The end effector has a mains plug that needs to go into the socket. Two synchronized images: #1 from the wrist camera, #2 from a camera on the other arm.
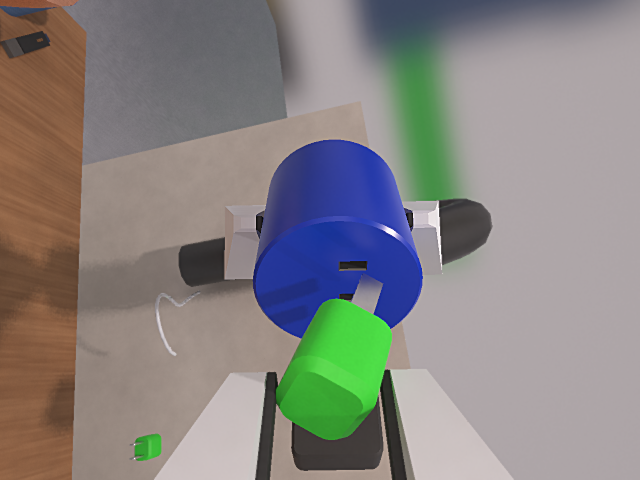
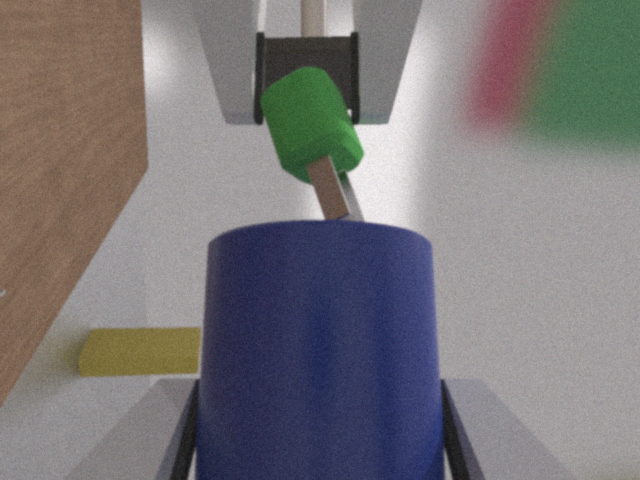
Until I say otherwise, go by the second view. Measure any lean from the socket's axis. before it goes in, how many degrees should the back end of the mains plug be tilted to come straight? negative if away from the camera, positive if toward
+4°
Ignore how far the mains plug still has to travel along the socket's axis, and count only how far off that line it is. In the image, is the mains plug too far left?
No
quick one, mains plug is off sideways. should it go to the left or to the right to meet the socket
to the left
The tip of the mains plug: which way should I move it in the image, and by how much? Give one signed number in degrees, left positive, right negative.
18°
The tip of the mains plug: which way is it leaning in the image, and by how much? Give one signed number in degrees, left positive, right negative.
-18°
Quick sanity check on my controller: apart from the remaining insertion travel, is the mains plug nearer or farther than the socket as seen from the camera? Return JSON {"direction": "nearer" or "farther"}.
{"direction": "farther"}
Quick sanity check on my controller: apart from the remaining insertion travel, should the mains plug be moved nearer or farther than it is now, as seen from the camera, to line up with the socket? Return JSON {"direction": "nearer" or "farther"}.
{"direction": "nearer"}
